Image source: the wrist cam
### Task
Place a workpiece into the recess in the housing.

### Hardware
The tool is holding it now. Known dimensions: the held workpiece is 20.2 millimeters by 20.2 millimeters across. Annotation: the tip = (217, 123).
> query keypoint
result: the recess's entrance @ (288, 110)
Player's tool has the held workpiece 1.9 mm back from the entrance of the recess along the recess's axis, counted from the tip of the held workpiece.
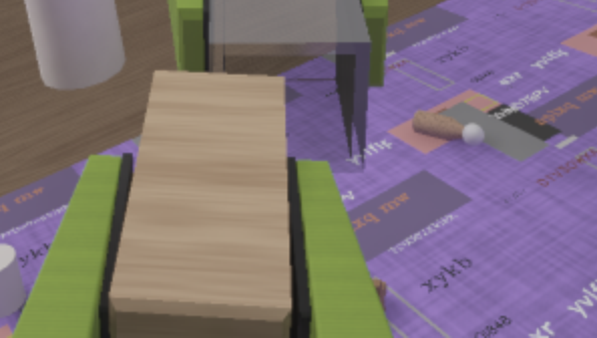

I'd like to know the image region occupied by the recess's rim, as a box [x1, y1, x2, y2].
[223, 54, 355, 163]

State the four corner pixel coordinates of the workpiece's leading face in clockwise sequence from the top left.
(161, 72), (277, 78), (272, 171), (161, 165)

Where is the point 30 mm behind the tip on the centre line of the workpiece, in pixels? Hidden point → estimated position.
(206, 271)

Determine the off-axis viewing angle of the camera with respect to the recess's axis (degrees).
37.1°

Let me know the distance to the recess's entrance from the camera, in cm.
15.0 cm

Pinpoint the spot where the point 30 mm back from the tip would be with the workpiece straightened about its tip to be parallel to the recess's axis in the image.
(216, 271)

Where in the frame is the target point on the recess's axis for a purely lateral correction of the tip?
(289, 117)

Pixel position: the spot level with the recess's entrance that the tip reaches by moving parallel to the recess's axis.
(218, 115)

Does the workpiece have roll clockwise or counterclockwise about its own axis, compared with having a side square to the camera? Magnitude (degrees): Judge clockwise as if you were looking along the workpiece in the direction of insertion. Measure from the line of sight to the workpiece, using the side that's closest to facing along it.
counterclockwise, 2.4°

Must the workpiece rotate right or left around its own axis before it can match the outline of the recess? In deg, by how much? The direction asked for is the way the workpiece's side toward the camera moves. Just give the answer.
left, 2.4°

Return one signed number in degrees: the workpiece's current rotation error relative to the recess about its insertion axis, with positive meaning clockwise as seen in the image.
2.4

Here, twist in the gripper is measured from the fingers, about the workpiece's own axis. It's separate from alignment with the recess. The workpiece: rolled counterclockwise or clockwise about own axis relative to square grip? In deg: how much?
0.0°

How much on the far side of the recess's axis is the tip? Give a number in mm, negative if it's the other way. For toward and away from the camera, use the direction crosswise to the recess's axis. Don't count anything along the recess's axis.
1
